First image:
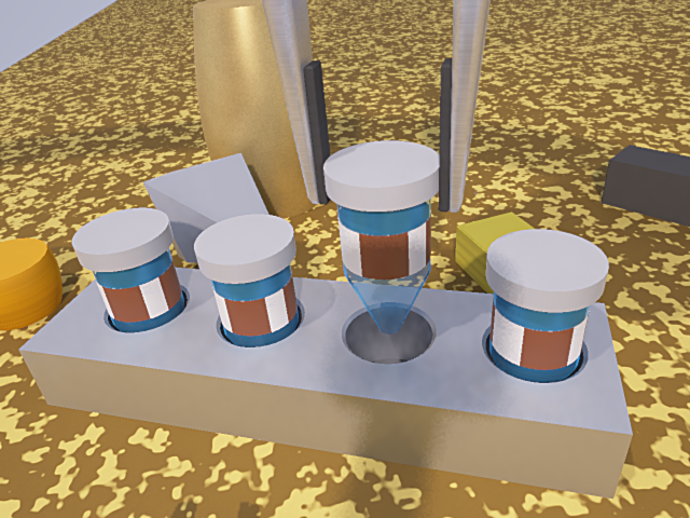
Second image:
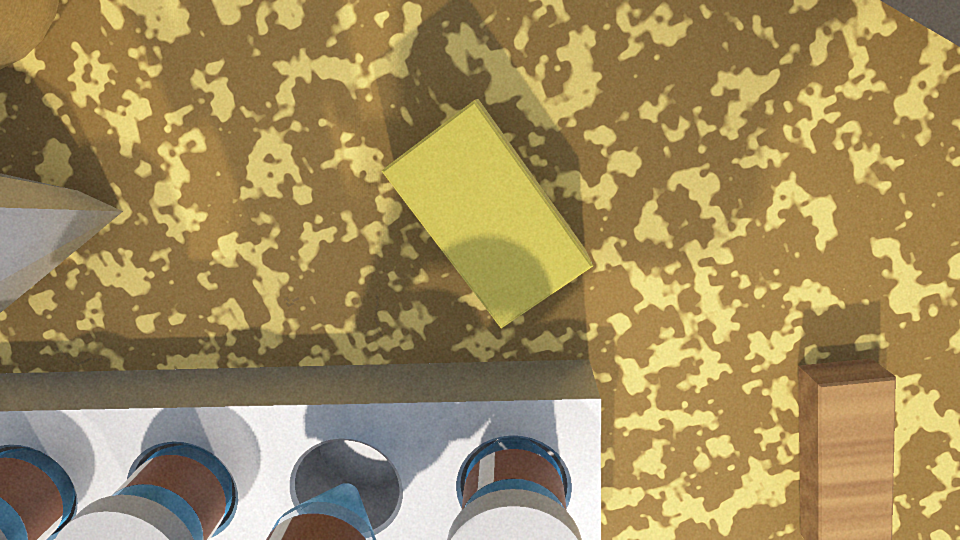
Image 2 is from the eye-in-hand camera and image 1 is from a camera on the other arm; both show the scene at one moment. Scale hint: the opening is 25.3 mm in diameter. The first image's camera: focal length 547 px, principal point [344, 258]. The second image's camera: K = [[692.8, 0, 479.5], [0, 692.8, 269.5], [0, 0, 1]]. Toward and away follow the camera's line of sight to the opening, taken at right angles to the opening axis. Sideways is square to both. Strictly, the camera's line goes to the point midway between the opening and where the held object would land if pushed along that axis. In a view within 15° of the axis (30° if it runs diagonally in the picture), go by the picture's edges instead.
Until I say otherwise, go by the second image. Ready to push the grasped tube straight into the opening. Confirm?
Yes. It's lined up and straight, so push it straight in.
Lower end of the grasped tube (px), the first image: [389, 327]
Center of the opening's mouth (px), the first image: [388, 330]
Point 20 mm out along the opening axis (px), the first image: [385, 273]
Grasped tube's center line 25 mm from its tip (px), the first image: [386, 254]
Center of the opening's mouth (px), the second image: [346, 490]
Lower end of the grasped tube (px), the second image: [346, 494]
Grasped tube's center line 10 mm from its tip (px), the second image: [336, 519]
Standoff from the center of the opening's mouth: 1.4 mm
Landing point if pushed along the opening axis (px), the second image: [348, 490]
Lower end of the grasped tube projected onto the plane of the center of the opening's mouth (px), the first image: [390, 331]
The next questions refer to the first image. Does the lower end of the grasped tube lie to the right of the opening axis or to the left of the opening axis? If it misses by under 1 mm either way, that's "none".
none
